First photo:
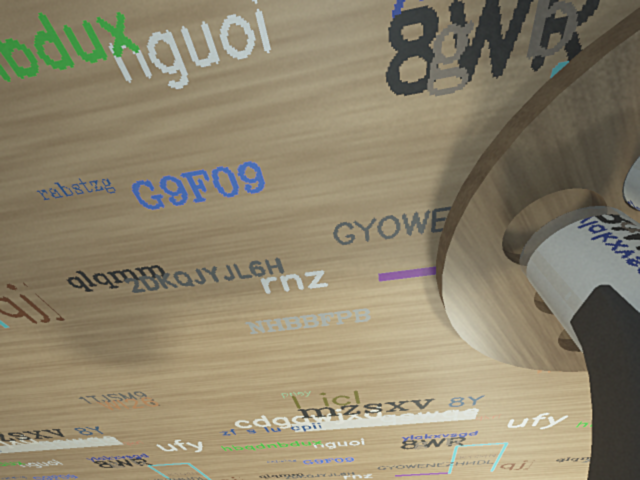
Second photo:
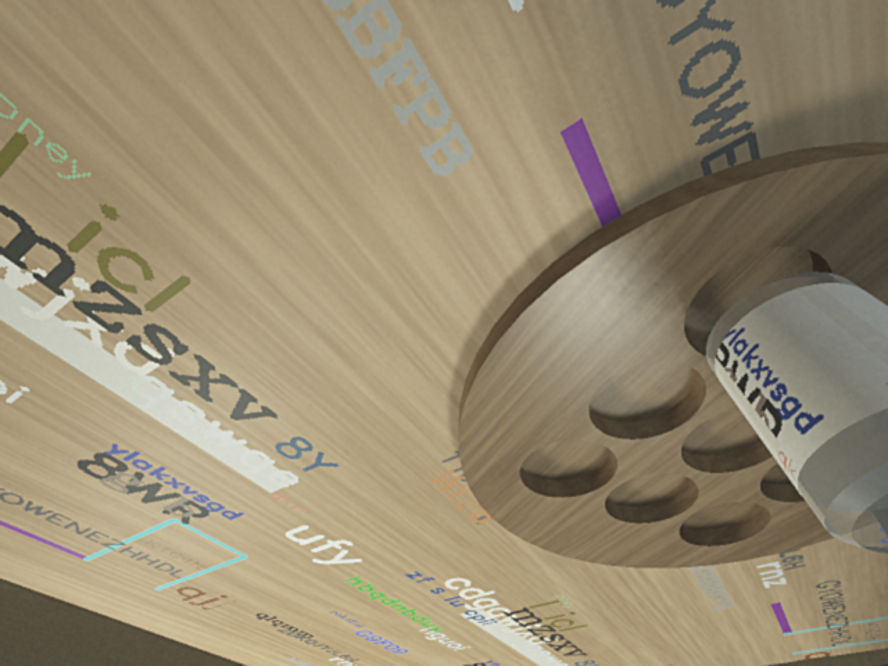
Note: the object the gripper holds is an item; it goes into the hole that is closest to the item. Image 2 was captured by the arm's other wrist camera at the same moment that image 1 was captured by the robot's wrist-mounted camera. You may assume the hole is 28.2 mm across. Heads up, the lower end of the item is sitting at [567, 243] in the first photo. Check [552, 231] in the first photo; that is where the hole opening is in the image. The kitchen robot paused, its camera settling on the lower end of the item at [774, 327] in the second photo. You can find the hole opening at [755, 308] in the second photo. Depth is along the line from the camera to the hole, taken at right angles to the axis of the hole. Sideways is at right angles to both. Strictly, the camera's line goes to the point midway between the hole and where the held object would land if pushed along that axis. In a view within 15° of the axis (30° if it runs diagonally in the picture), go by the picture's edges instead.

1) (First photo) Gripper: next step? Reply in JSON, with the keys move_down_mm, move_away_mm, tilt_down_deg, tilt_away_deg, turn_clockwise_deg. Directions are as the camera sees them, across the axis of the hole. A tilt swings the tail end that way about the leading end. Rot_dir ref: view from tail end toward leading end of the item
{"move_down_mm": 0.4, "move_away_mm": -0.2, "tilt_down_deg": 0, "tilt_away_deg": 0, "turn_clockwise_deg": 0}
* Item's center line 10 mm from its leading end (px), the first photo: [592, 267]
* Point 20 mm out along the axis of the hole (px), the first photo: [600, 278]
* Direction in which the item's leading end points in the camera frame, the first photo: [0.00, -0.63, 0.78]
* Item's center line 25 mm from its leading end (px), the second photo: [871, 423]
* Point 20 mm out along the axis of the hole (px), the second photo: [820, 372]
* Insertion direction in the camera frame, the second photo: [0.02, -0.62, 0.79]
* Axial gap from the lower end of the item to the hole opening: 6.3 mm
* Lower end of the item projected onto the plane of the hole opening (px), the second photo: [756, 310]
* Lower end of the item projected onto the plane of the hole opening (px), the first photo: [554, 230]
